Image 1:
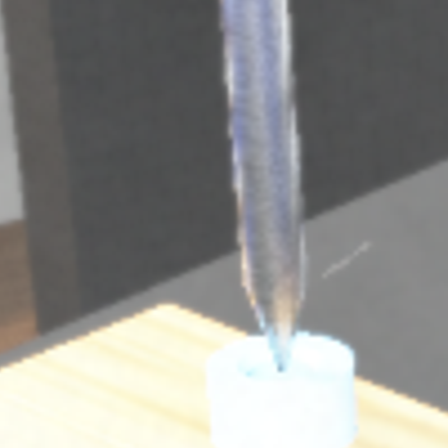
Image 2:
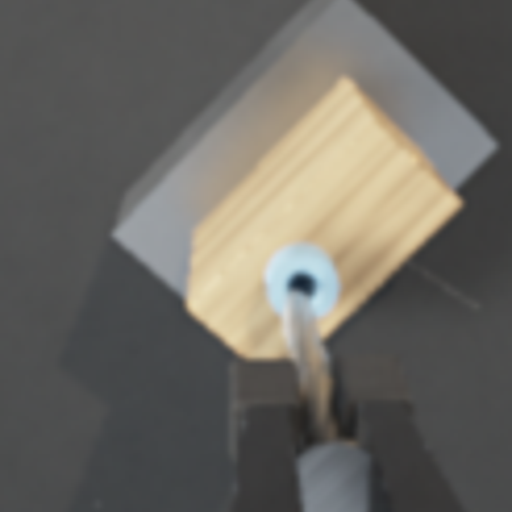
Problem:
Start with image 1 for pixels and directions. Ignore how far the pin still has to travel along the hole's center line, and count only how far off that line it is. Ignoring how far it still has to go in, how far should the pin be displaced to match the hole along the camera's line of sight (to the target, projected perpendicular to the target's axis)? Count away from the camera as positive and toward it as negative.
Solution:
+1.9 mm
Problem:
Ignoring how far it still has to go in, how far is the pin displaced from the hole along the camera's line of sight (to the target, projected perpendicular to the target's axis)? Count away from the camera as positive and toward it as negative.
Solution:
-1.9 mm
